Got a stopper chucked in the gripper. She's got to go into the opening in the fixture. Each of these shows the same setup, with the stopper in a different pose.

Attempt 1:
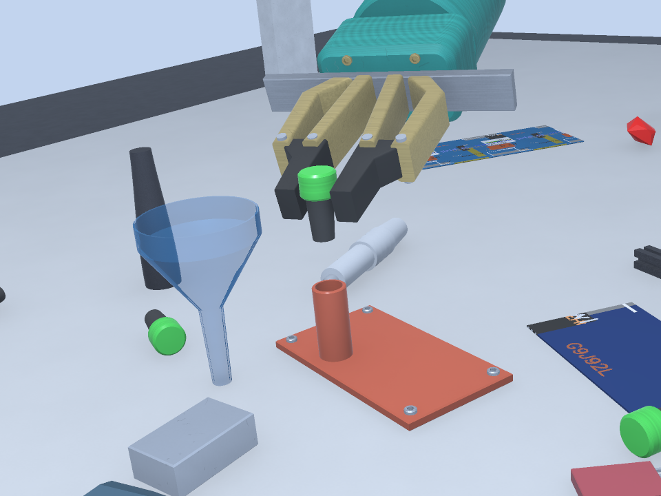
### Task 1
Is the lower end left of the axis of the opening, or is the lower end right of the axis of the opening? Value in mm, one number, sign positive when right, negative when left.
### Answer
0.0

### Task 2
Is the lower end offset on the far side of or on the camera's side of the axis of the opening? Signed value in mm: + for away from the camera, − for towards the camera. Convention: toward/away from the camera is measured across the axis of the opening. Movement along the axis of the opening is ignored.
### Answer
0.0

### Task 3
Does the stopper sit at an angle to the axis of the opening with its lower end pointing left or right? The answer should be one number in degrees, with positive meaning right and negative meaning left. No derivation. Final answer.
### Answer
0

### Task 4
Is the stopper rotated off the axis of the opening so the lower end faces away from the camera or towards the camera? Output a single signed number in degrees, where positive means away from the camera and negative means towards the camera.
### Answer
0

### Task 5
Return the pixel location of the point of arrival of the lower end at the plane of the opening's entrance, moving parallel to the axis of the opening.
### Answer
(328, 285)

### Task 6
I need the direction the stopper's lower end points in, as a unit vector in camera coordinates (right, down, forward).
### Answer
[0.10, 0.93, 0.36]

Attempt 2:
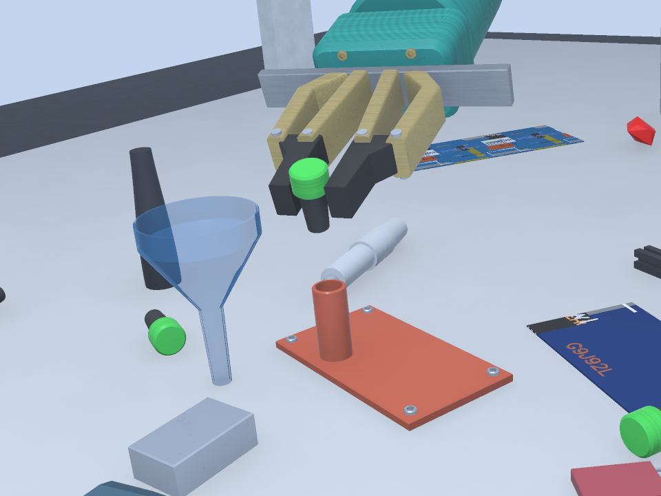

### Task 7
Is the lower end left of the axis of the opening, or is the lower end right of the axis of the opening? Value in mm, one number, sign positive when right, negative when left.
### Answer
-1.6

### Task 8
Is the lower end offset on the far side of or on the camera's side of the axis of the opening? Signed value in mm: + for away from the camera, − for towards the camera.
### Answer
1.3

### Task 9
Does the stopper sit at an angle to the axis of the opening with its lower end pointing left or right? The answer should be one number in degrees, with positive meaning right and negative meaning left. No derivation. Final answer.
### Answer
3

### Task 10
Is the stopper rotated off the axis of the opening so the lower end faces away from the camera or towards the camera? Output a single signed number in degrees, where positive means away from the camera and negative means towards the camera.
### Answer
17

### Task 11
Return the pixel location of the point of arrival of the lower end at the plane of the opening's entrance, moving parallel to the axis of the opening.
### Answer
(324, 285)

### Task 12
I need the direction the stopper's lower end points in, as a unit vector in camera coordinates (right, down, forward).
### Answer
[0.14, 0.78, 0.61]

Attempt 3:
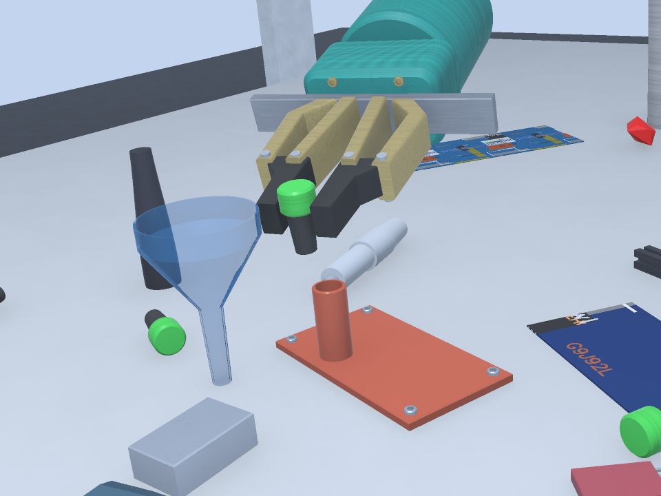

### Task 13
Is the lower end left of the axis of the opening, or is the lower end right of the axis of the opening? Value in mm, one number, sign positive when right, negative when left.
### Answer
-7.8

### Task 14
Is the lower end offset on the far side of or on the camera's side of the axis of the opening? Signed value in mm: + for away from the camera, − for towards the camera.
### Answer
4.0

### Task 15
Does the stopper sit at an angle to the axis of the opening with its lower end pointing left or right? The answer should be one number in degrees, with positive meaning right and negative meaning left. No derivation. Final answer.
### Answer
3

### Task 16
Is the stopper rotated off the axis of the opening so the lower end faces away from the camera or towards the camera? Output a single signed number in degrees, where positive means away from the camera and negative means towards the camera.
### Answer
5

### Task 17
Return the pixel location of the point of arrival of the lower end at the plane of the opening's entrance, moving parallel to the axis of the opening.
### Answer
(310, 284)

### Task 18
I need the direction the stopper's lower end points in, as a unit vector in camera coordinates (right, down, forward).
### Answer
[0.15, 0.89, 0.44]
